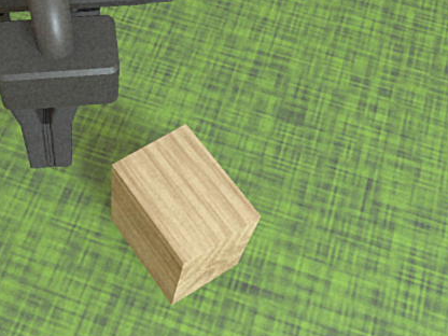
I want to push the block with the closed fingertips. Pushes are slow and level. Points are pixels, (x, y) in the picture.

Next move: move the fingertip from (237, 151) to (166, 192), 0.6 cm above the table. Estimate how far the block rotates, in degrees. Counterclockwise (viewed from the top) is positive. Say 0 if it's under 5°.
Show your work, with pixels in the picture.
In the picture, it goes mostly left.
The center of mass is at (178, 217). Projected to the push's height, it's at (174, 237).
The push's line passes above the center of mass.
Pushing left, above the center of mass, turns it counterclockwise.
Answer: 25
